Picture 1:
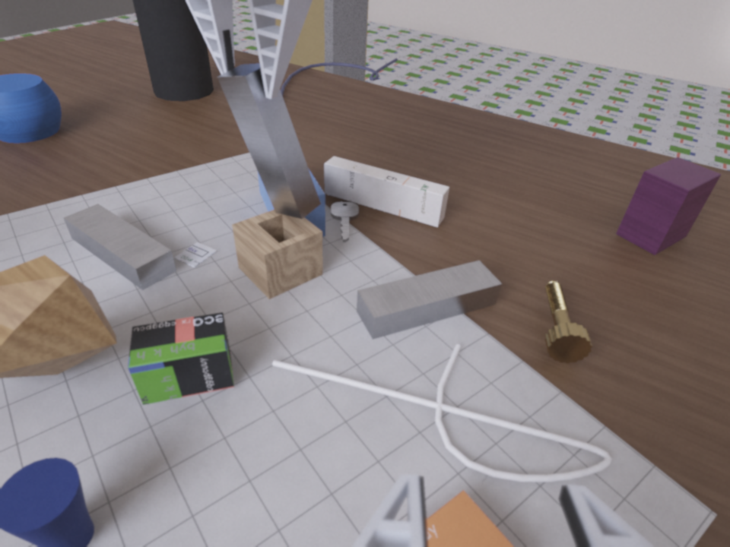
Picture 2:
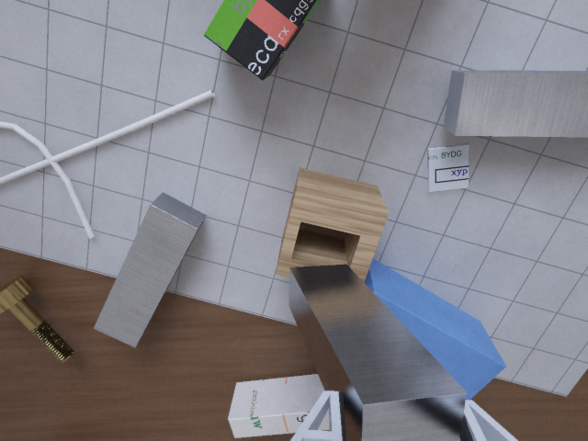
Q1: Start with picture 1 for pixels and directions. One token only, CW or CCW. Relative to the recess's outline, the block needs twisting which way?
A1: CW

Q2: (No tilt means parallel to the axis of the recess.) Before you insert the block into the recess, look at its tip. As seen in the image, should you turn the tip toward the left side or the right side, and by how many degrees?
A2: The left side, 17 degrees

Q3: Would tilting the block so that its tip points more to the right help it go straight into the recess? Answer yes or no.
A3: no

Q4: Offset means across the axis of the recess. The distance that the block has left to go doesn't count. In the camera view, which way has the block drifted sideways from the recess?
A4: To the right

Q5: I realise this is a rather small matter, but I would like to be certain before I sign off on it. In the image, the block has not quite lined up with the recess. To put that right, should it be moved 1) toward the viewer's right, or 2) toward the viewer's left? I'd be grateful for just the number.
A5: 2

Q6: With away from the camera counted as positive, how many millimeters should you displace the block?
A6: -7 mm

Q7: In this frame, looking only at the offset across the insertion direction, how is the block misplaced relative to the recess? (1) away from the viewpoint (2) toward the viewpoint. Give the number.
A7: 1

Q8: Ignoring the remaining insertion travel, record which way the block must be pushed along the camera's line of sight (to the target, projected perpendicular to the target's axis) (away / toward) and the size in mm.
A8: Toward, 7 mm

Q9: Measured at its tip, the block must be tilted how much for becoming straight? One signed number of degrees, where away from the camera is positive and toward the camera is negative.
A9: +4°

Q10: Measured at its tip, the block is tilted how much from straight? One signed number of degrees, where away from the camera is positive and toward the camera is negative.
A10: -4°
